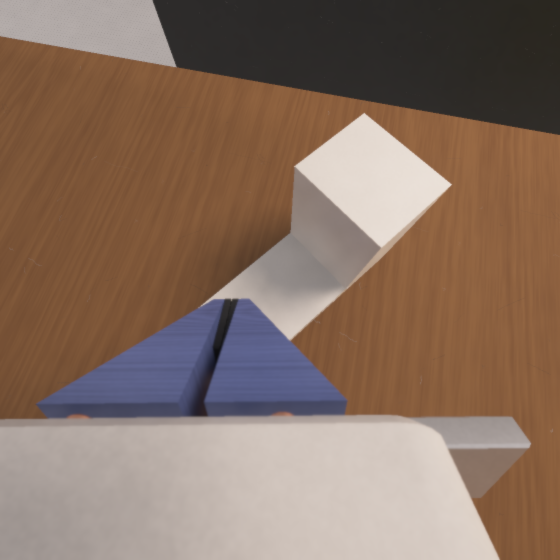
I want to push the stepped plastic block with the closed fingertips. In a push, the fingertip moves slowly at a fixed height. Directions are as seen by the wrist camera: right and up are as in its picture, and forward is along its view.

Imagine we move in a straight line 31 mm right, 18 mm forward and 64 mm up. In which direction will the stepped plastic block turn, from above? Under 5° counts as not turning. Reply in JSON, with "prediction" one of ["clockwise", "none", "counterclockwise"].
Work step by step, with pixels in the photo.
The push goes from (233, 311) to (315, 153).
In the photo, it goes mostly up.
The center of mass is at (319, 252). Projected to the push's height, it's at (330, 220).
The push's line passes left of the center of mass.
Pushing up, left of the center of mass, turns it clockwise.
Answer: {"prediction": "clockwise"}
